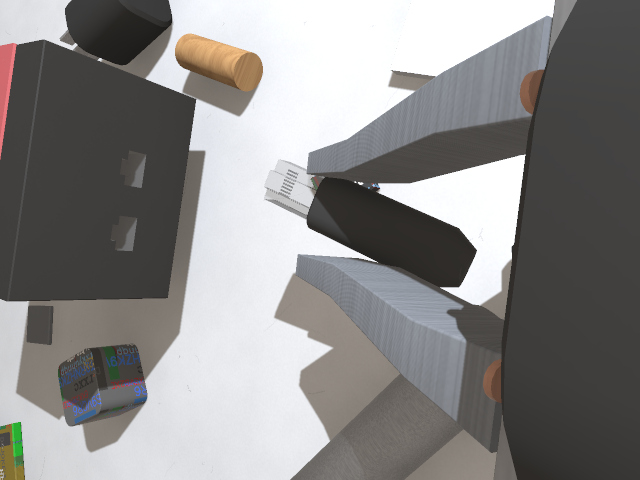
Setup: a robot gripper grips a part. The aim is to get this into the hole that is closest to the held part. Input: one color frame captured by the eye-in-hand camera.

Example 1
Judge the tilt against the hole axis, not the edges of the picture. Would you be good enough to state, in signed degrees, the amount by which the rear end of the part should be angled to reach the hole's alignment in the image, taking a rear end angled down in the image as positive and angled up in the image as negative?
-18°
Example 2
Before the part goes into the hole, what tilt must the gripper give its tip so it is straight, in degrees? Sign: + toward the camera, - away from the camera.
-10°
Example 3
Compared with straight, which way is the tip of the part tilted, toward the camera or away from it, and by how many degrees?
Toward the camera, 10°
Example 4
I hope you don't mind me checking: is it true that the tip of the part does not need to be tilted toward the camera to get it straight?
Yes
